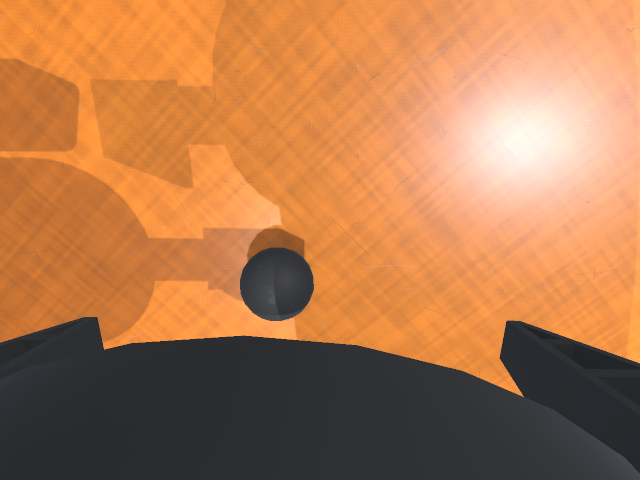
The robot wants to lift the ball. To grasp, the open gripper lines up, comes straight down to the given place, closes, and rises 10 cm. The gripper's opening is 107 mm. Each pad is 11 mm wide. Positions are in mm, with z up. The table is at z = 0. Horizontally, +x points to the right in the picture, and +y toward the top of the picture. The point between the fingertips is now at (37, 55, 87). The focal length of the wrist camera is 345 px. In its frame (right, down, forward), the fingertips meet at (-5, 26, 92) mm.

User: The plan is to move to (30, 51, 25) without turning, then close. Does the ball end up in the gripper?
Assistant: No.
